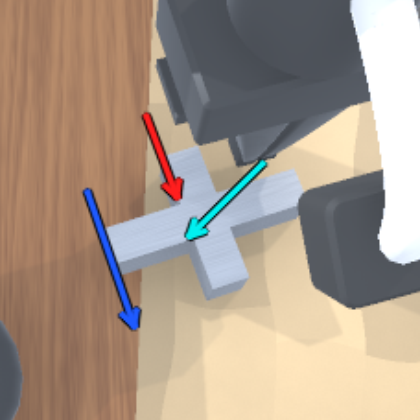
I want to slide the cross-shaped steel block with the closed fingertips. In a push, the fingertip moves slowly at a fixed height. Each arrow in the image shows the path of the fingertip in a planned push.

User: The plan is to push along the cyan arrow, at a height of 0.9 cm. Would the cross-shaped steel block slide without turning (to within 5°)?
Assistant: Yes
